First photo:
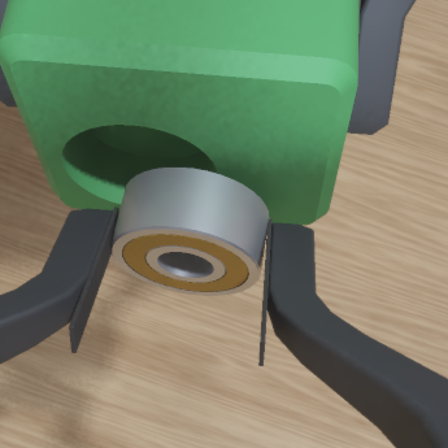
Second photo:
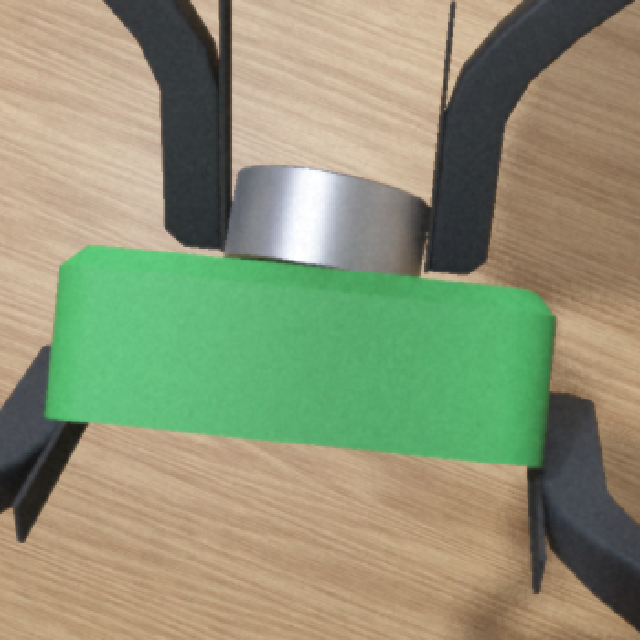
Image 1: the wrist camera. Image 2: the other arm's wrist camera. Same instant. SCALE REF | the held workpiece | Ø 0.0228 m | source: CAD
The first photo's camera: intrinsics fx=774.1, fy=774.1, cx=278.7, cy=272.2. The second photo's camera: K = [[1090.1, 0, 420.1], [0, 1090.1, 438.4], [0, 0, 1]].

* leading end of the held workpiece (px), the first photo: (196, 208)
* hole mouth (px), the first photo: (140, 170)
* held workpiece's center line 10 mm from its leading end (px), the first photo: (185, 265)
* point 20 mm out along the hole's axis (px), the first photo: (122, 292)
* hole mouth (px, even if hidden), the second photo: (390, 300)
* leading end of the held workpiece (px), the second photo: (321, 275)
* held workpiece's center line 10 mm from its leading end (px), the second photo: (335, 191)
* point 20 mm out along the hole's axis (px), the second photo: (408, 121)
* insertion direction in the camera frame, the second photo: [-0.10, 0.99, 0.03]
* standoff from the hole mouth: 2.6 mm
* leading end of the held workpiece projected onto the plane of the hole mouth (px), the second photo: (318, 297)
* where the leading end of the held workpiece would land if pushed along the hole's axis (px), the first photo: (198, 193)

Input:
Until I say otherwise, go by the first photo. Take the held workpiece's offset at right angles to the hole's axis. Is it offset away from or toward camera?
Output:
Away

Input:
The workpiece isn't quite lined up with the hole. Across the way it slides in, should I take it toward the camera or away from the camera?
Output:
toward

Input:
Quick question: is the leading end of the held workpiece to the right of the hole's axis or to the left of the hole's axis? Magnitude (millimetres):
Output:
right, 9.2 mm

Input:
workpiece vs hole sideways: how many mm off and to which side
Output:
9.2 mm, right

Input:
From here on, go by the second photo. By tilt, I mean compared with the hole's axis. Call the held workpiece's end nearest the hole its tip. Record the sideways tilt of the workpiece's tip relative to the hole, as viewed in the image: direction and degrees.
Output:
Left, 4°

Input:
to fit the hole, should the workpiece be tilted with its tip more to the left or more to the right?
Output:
right
